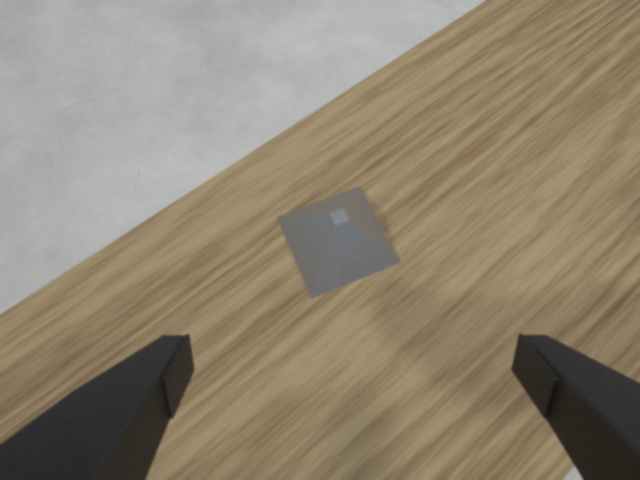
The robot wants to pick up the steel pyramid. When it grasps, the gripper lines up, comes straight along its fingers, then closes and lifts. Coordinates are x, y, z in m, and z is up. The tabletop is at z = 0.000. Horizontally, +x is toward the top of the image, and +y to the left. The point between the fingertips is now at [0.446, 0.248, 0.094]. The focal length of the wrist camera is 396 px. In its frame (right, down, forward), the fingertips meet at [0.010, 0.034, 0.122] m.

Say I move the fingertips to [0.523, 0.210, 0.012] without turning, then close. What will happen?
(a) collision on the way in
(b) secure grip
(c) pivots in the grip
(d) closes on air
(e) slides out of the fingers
a

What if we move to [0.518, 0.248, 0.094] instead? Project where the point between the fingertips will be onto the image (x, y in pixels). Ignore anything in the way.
[346, 157]

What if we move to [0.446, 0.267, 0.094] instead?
[290, 351]

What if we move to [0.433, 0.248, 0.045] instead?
[345, 400]

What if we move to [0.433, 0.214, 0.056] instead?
[434, 400]

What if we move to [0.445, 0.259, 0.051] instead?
[316, 367]

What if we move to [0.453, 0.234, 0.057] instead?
[379, 347]
